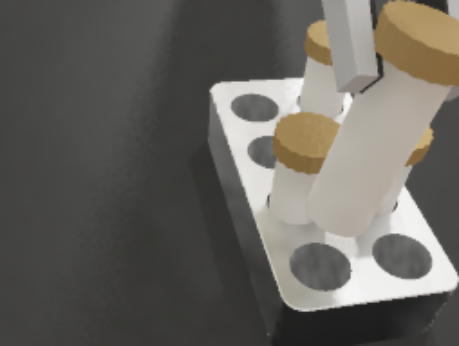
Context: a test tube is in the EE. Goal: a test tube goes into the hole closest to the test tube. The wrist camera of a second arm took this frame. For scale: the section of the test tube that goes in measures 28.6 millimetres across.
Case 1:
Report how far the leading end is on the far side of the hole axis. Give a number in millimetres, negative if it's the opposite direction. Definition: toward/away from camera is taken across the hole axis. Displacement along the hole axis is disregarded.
-5
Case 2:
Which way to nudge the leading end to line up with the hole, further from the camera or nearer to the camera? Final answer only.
Further
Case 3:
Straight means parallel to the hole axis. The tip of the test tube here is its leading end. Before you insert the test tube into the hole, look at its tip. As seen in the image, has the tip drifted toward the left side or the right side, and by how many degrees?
The left side, 8 degrees
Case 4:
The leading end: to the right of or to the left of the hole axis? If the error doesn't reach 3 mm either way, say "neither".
neither
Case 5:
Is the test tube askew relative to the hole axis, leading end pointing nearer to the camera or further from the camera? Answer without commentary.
Nearer
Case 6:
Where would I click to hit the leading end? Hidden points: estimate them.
(335, 215)
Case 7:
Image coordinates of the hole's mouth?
(320, 266)
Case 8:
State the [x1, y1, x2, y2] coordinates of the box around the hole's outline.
[289, 242, 351, 291]
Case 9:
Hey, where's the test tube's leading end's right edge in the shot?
(362, 227)
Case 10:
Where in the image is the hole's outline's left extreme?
(290, 256)
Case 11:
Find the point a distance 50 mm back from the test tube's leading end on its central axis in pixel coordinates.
(390, 112)
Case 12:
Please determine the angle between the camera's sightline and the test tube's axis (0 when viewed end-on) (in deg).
55°
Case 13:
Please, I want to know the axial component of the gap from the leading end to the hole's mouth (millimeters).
38 mm
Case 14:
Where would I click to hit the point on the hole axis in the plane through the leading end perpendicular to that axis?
(339, 209)
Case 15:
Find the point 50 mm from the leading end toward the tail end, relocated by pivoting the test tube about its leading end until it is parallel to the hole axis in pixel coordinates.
(369, 113)
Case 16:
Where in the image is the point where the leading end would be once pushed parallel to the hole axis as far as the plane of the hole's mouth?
(317, 272)
